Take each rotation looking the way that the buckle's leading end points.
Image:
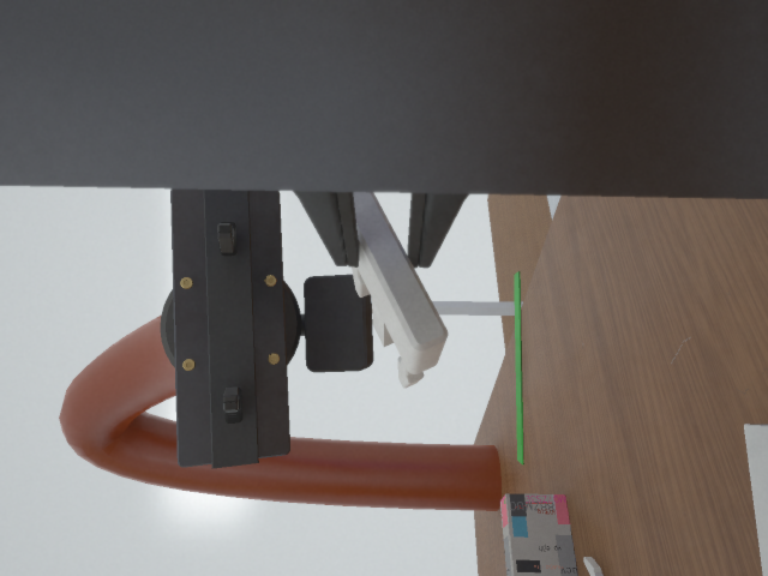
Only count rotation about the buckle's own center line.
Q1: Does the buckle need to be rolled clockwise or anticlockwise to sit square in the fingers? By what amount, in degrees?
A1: clockwise, 26°
